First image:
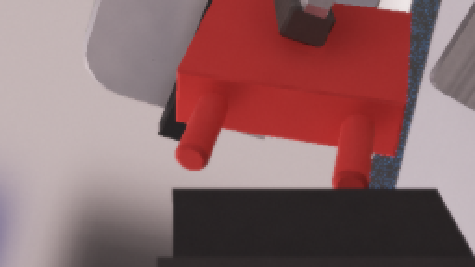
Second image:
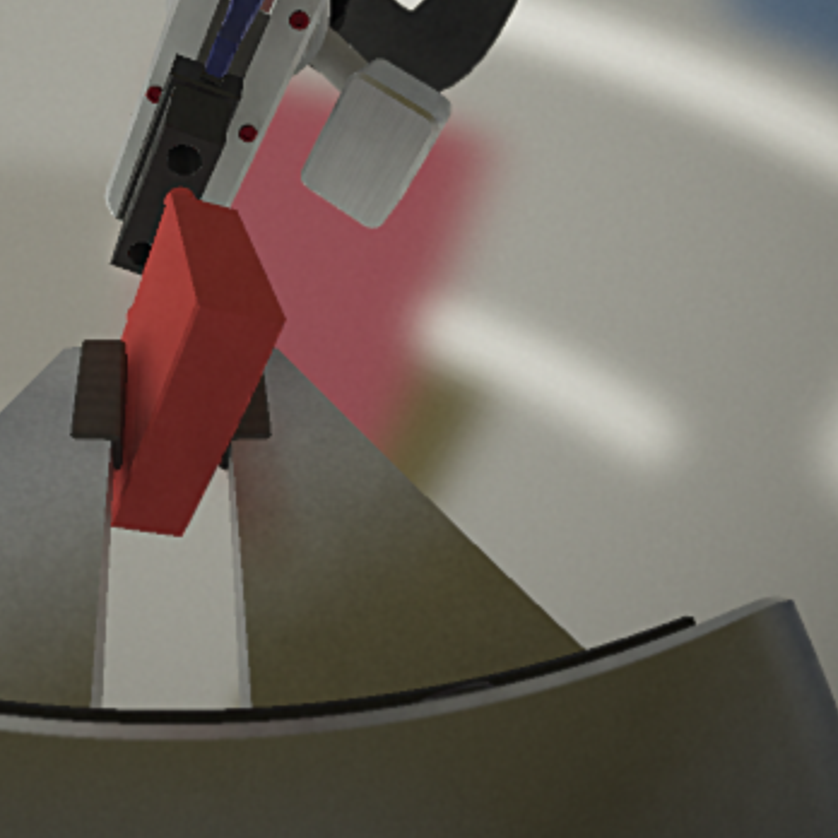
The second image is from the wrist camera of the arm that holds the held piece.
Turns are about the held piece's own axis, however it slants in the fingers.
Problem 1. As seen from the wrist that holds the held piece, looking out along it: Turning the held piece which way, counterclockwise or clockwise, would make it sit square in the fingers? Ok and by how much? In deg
counterclockwise, 18°
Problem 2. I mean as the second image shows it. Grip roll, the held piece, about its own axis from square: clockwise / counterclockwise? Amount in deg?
clockwise, 18°
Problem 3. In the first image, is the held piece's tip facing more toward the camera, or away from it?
toward
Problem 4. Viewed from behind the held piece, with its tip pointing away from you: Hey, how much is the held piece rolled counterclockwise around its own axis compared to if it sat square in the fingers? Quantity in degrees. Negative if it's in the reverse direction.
-18
